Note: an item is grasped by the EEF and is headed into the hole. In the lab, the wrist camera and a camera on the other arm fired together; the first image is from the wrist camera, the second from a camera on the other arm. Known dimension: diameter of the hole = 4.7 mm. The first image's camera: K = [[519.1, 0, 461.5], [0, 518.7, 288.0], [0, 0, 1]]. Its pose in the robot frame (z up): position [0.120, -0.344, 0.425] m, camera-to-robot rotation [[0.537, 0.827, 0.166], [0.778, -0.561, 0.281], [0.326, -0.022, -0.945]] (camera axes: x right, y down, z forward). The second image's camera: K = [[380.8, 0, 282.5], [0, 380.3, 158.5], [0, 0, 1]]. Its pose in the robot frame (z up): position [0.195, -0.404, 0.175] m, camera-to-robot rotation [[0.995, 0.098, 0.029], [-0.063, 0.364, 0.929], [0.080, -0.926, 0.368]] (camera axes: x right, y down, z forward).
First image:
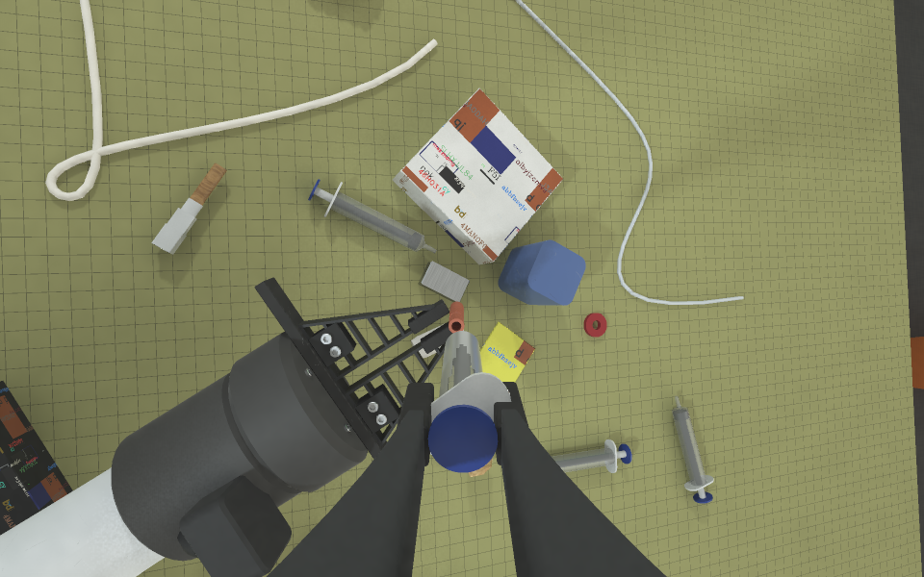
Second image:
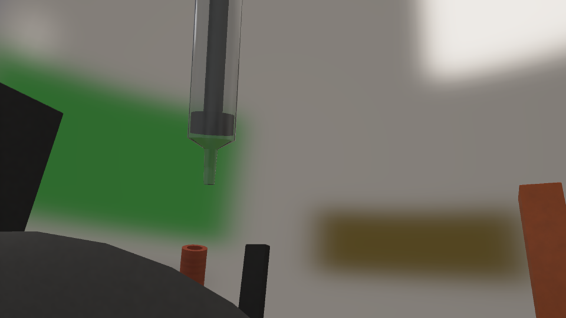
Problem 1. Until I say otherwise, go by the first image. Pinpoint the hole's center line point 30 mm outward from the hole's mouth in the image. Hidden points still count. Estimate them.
[455, 345]

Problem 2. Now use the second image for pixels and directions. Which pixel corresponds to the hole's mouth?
[194, 247]

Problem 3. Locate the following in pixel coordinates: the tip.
[209, 184]

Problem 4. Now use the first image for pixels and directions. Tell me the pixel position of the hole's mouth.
[456, 326]

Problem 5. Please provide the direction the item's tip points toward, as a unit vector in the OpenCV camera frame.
[0.00, -0.15, 0.99]

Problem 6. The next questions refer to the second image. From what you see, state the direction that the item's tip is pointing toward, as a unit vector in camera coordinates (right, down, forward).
[-0.05, 1.00, -0.01]

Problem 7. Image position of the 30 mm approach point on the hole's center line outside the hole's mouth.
[204, 147]

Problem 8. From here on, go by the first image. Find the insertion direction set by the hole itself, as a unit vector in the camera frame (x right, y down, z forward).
[0.00, -0.19, 0.98]

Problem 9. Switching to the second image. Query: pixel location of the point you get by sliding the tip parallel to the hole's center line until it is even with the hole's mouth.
[203, 246]

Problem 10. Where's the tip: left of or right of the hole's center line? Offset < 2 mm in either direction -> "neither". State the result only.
right

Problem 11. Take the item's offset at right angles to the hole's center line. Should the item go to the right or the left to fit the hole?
It should go to the left.

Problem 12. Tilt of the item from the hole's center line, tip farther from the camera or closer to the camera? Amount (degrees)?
closer, 2 degrees

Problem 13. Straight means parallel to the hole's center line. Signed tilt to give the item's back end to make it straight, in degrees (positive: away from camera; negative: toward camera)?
-2°

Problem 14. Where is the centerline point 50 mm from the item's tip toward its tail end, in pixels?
[218, 20]

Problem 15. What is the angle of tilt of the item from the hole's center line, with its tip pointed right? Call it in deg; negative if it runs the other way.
2

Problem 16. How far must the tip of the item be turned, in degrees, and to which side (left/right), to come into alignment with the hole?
2 degrees, left

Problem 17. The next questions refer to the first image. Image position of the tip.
[462, 339]

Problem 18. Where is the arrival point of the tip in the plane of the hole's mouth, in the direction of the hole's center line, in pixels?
[461, 328]

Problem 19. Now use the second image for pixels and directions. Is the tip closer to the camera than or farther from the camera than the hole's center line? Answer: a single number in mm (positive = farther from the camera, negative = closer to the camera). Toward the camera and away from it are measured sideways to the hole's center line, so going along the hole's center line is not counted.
1.4

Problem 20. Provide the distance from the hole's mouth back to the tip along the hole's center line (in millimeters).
19.1 mm
